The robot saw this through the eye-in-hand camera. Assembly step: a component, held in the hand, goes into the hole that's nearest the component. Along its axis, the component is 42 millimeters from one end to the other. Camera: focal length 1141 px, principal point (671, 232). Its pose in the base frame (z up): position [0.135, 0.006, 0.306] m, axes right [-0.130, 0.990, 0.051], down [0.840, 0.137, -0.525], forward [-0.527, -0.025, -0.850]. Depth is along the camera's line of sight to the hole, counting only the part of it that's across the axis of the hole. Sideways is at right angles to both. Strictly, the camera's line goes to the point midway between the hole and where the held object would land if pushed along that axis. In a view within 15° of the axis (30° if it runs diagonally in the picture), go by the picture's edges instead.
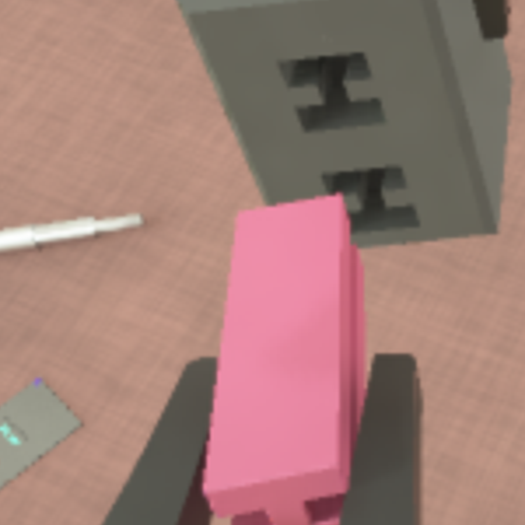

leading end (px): (303, 240)
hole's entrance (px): (333, 93)
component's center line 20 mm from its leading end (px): (297, 354)
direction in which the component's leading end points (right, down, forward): [-0.21, -0.61, 0.76]
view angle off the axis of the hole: 36°
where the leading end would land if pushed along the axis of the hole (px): (344, 95)
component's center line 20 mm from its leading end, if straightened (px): (268, 362)
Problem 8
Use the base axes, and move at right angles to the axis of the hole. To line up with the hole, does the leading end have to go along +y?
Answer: no
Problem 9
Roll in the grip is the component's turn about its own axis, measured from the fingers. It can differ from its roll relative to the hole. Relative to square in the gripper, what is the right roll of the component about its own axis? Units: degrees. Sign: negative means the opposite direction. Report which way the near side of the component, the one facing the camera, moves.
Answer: -5
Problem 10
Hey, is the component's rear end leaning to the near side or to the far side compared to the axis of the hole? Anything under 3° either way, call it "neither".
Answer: near side
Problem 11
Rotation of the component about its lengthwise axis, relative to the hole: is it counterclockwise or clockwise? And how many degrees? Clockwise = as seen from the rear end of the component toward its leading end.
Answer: 2° clockwise
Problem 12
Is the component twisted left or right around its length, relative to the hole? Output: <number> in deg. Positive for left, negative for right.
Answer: -2
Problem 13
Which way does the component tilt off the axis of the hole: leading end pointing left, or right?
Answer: left
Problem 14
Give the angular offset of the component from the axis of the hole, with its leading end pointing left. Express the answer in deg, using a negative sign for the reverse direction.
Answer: +8
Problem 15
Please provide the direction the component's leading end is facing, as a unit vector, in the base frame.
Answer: [-0.89, -0.31, -0.33]
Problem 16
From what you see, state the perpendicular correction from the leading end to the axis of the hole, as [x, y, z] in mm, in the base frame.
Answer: [0.1, -1.4, 0.3]
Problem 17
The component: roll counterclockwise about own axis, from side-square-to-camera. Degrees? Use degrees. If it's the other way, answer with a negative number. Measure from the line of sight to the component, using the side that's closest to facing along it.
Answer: +17
